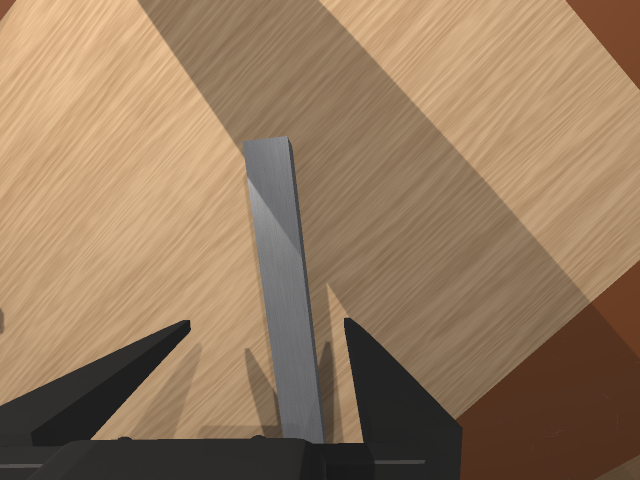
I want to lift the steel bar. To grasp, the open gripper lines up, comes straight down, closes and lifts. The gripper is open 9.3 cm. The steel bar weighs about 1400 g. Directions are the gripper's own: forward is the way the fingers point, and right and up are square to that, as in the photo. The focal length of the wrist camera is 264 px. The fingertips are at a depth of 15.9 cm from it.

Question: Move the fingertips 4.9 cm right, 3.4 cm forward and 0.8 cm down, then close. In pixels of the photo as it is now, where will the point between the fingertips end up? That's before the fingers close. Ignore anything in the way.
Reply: (343, 314)

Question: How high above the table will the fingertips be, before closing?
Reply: 1.1 cm

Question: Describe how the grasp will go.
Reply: A finger hits the steel bar on the way in.

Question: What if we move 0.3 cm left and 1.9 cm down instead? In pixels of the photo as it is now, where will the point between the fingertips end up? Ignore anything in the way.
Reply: (263, 353)

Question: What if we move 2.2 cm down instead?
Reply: (268, 358)
